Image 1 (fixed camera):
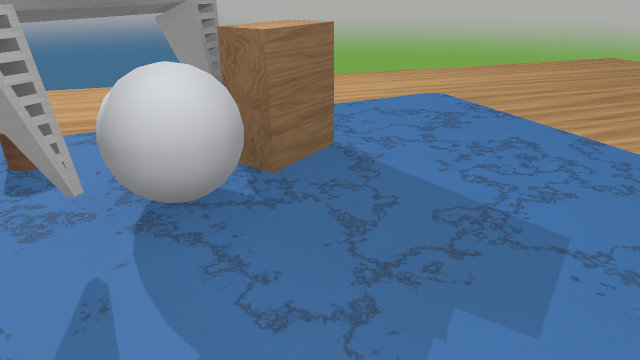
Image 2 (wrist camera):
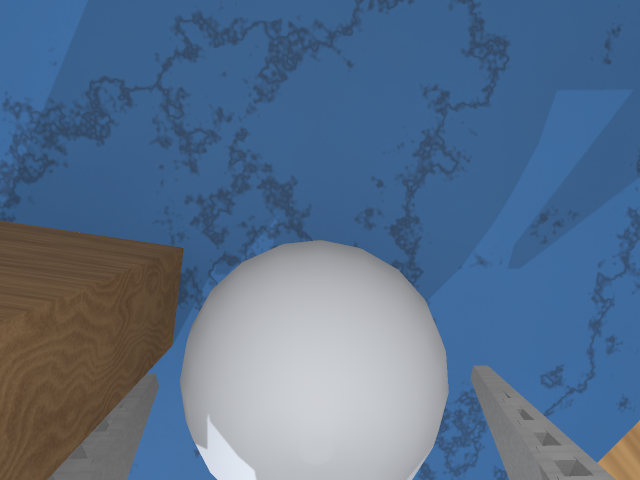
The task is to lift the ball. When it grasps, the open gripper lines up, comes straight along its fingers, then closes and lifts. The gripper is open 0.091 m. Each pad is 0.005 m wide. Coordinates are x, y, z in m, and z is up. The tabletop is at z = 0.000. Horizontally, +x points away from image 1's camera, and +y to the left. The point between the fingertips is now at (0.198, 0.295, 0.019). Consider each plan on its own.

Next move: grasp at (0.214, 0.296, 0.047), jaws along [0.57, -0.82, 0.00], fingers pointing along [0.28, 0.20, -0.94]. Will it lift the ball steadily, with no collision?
No.

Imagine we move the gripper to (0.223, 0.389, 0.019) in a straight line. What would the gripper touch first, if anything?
Nothing

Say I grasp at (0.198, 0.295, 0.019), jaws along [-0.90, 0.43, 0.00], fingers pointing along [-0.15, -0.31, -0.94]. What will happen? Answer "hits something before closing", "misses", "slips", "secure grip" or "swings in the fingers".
secure grip

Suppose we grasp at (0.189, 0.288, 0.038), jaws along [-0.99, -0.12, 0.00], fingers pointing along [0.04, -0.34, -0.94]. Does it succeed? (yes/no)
yes

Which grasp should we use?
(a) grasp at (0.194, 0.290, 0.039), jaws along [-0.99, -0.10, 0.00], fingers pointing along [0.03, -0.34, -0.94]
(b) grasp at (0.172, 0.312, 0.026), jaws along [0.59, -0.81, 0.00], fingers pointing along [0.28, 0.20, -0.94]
(a)

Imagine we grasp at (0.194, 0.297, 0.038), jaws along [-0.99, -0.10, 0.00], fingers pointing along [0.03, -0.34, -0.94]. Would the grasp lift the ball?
Yes.
